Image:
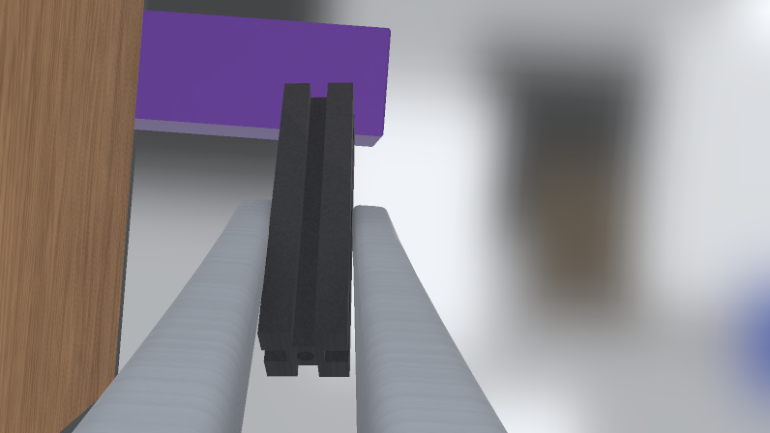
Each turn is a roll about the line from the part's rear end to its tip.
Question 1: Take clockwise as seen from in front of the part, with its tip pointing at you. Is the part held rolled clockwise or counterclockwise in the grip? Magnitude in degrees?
6 deg clockwise
